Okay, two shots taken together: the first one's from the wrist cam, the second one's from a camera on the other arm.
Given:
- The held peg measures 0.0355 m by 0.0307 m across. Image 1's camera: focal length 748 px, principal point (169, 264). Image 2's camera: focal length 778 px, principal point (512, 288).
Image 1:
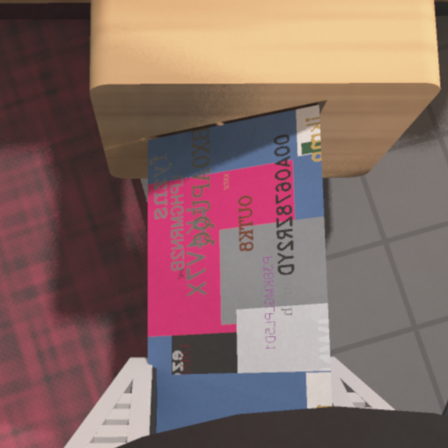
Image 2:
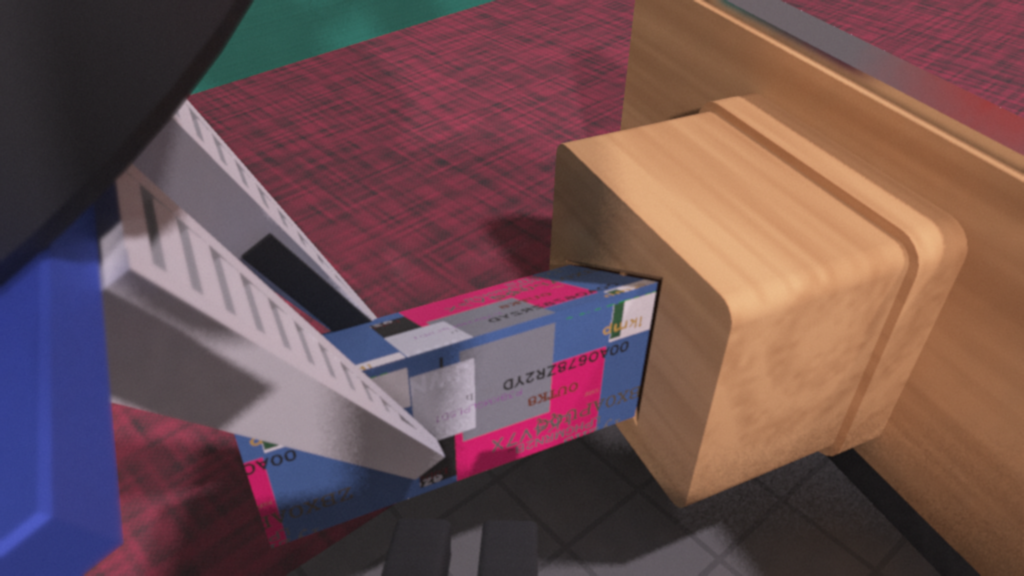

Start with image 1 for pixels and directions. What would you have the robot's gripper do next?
It's lined up and straight, so push it straight in.
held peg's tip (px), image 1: (250, 139)
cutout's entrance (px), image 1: (250, 139)
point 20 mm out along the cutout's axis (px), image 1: (252, 236)
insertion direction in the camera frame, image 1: [-0.01, -0.98, 0.18]
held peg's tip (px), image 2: (617, 321)
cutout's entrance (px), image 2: (618, 321)
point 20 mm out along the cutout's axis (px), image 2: (528, 349)
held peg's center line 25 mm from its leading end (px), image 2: (504, 357)
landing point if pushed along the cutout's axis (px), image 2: (618, 321)
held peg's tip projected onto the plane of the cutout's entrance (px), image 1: (250, 138)
